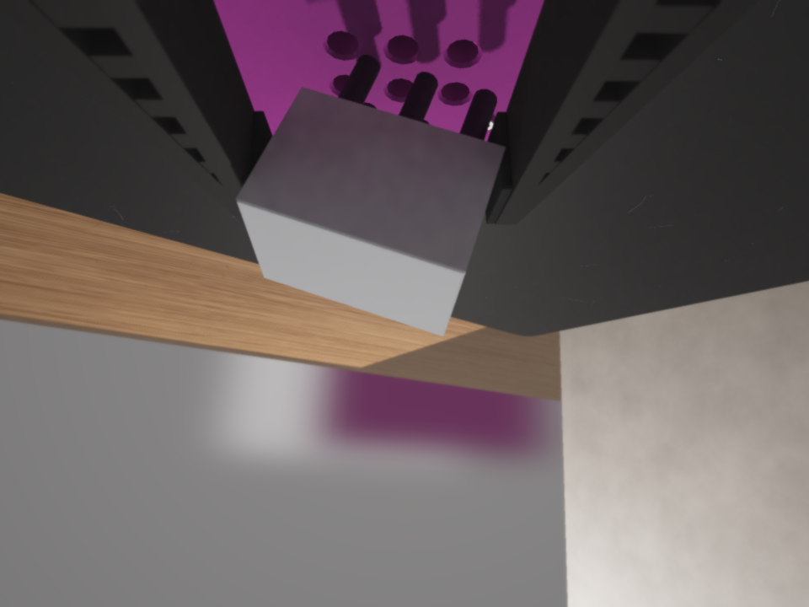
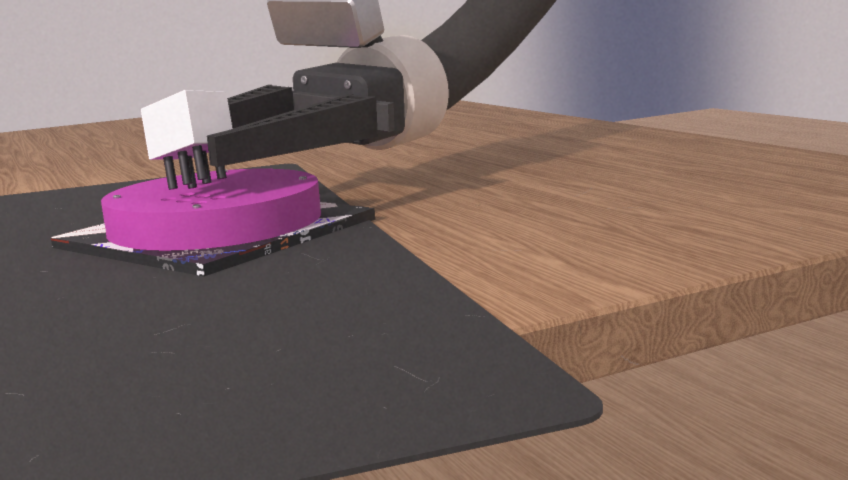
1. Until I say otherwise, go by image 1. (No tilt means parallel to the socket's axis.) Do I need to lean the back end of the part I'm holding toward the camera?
No.
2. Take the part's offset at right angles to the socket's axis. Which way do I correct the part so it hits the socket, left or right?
left
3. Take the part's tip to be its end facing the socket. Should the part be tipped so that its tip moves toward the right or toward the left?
Its tip should move toward the left.
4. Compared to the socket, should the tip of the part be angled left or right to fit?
Left.
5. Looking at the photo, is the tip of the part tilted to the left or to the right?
To the right.
